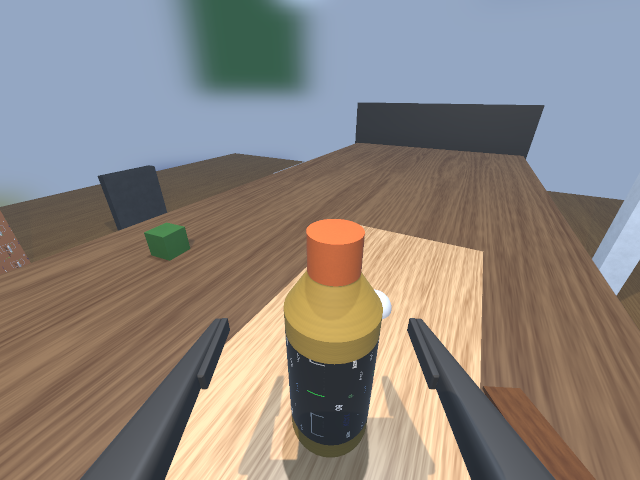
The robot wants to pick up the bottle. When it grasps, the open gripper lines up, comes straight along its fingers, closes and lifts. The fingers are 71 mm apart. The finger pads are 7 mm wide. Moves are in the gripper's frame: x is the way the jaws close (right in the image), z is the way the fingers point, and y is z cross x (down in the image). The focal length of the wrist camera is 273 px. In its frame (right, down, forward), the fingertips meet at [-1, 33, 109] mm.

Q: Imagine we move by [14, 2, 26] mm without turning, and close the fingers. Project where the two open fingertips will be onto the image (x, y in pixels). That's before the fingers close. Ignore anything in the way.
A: [274, 286] and [420, 287]

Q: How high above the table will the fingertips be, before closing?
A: 125 mm

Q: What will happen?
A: It slips out as the fingers close.
